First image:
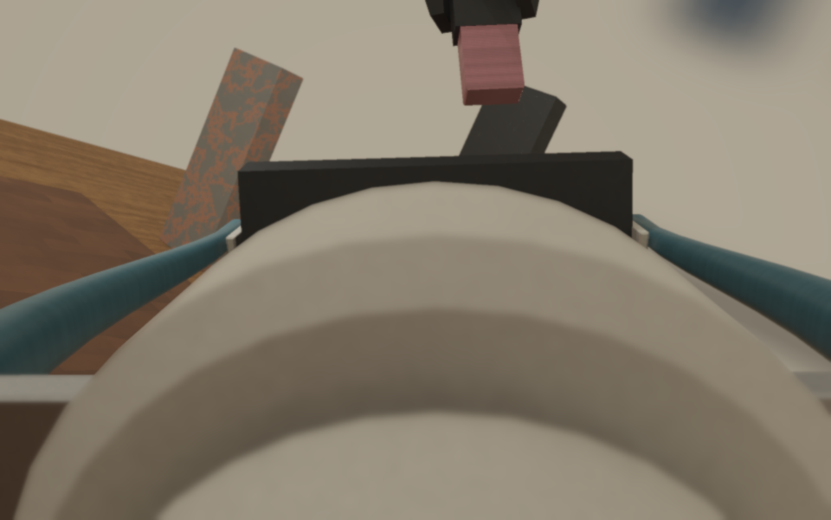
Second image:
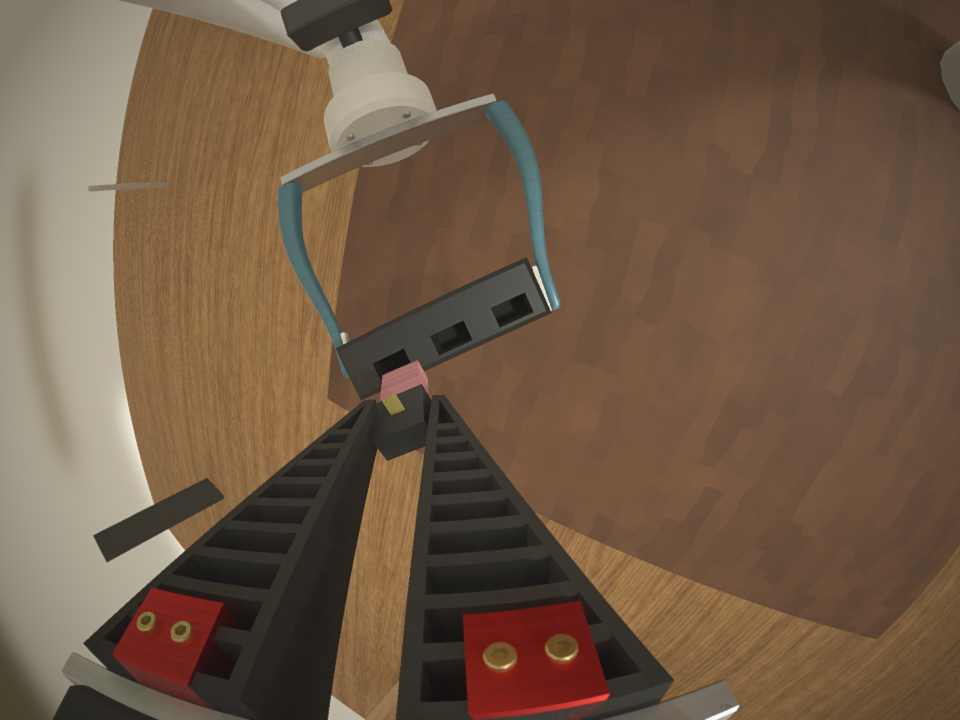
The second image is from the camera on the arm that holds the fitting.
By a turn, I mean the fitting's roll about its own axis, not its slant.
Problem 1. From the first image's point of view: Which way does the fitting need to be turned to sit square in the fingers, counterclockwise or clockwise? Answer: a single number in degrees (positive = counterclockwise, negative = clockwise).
+19
